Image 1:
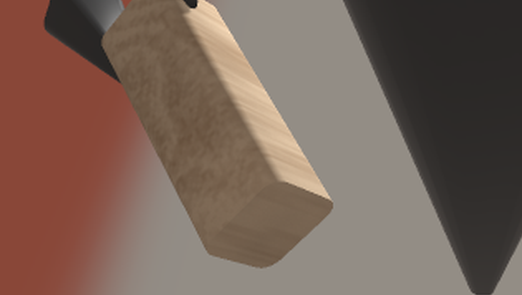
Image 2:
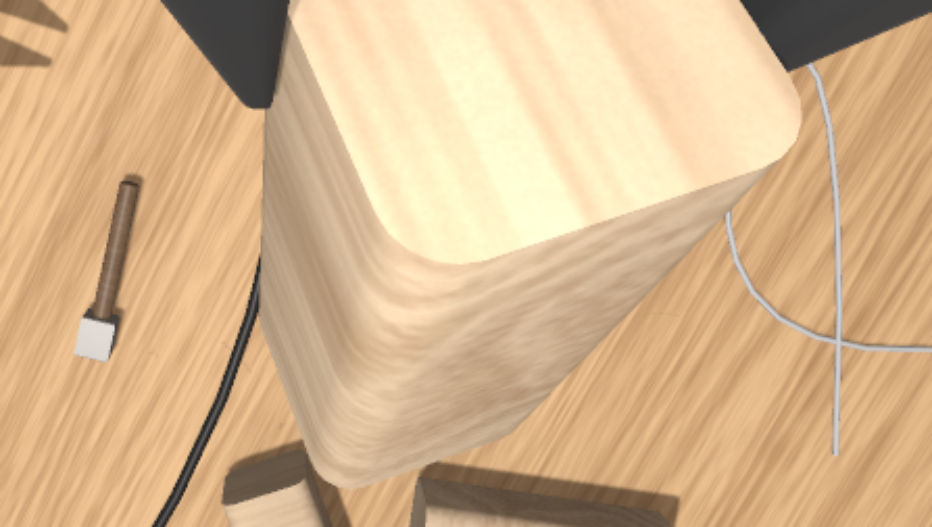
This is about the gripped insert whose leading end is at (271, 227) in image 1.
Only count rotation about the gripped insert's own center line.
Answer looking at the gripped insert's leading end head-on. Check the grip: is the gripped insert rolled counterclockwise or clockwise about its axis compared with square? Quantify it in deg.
Clockwise, 18 degrees
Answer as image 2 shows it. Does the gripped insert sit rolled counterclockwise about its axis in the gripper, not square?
Yes
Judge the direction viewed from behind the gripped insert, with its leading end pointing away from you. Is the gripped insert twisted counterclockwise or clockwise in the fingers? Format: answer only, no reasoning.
Counterclockwise
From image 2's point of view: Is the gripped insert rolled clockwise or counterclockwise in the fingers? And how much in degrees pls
Counterclockwise, 18 degrees
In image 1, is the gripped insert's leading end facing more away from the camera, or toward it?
Toward
